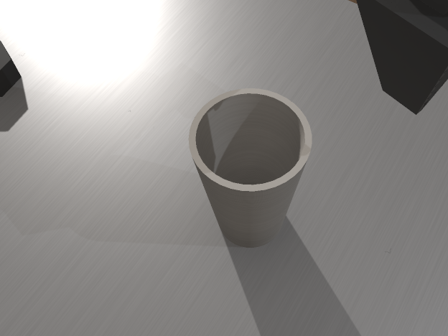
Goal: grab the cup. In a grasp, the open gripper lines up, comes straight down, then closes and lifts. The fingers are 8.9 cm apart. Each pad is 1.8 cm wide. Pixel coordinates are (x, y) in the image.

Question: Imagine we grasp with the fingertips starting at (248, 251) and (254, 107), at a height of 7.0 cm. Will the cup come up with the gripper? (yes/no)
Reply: yes
